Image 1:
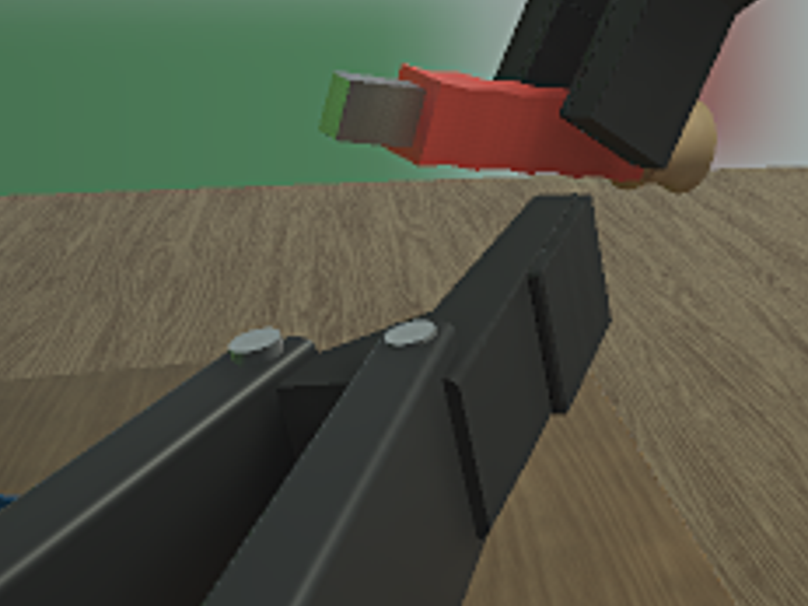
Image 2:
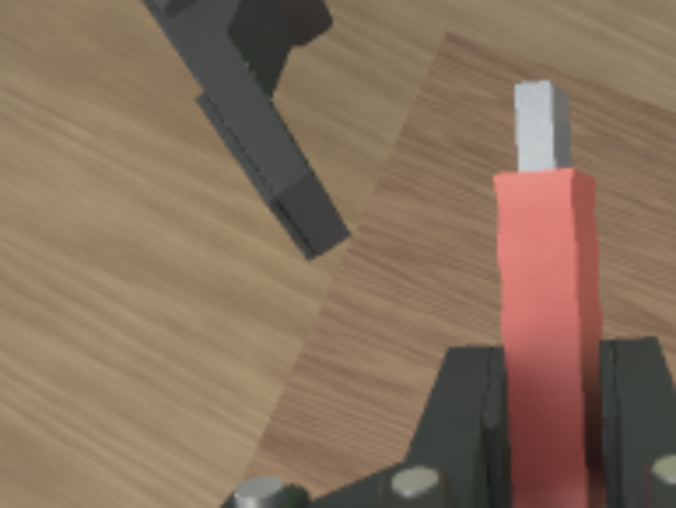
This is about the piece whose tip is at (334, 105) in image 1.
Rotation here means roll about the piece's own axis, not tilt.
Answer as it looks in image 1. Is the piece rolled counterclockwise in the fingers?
No
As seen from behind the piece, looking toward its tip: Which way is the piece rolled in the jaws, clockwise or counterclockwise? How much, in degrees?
14 degrees counterclockwise
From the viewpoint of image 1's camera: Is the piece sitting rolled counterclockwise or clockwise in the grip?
Clockwise
